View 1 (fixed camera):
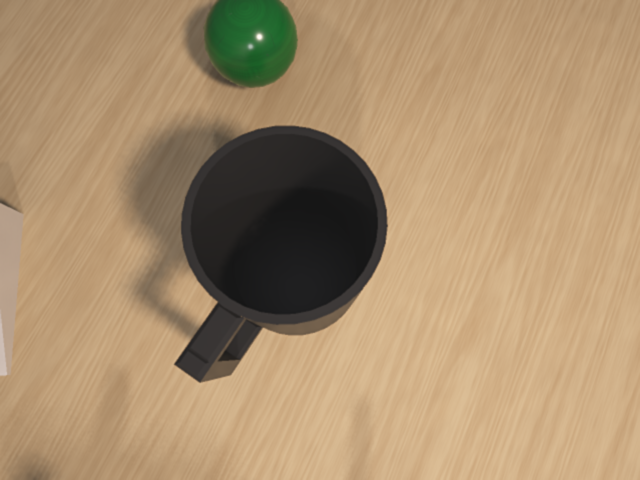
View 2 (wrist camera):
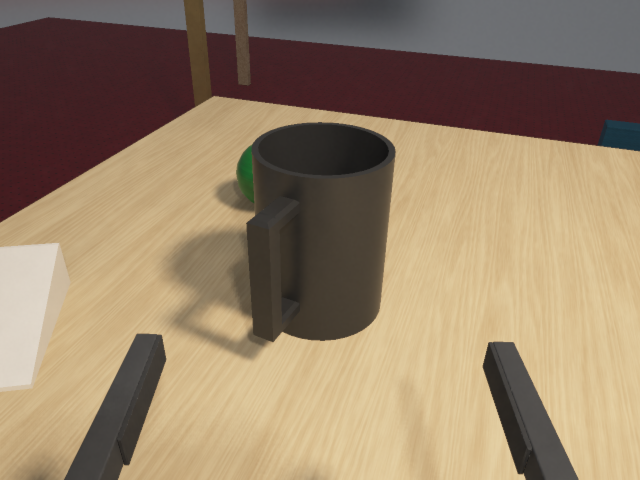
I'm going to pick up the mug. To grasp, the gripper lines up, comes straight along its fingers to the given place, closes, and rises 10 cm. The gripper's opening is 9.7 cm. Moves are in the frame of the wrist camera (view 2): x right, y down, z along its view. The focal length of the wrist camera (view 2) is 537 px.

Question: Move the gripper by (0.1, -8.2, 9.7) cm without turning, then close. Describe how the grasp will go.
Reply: The fingers miss it, and close on air.

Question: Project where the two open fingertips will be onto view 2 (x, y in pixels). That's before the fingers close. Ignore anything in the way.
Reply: (224, 136) and (425, 140)

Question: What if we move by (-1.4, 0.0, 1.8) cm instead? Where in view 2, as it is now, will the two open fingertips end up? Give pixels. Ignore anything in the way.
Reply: (137, 336) and (425, 342)

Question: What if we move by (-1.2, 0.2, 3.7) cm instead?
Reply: (161, 333) and (423, 339)
